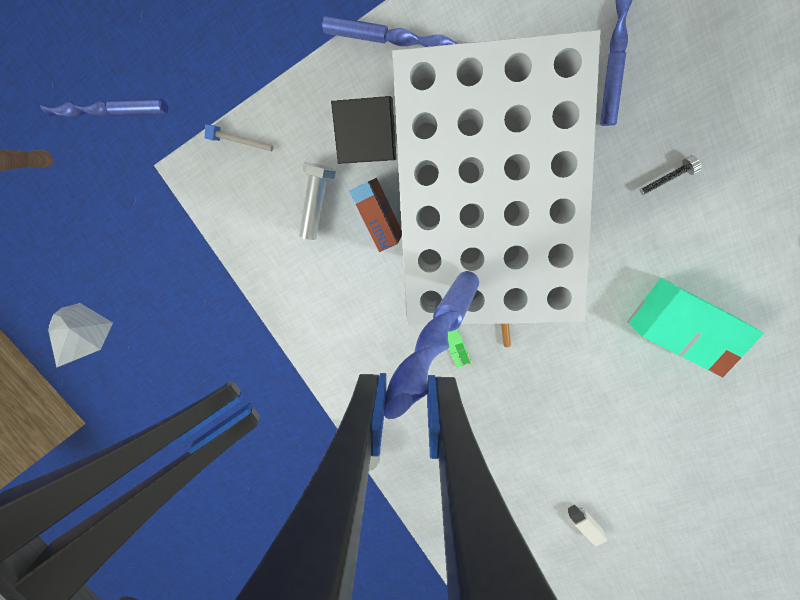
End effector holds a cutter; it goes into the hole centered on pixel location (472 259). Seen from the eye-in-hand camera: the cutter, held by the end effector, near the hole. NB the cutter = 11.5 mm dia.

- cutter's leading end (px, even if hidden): (468, 281)
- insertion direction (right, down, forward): [0.11, -0.23, 0.97]
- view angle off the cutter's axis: 20 degrees
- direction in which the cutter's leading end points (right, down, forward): [0.32, -0.35, 0.88]
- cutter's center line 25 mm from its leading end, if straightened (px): (471, 292)
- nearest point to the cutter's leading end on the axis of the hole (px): (472, 260)
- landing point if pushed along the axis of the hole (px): (467, 280)
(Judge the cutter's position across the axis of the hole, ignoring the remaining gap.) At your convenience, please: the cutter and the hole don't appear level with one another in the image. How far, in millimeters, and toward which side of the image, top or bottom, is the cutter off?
Toward the bottom, 10.7 mm
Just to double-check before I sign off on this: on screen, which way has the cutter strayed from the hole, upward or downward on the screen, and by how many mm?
Downward, 10.7 mm
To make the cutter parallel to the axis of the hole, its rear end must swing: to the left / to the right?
right
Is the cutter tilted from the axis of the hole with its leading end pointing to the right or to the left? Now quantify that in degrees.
right, 13 degrees
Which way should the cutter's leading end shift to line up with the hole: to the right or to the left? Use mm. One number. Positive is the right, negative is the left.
+1.9
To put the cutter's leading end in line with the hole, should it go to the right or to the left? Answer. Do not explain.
right
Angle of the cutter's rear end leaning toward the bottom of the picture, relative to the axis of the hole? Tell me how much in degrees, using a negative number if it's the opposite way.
+7
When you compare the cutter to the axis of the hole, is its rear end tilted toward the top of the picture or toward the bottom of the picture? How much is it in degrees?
down, 7 degrees
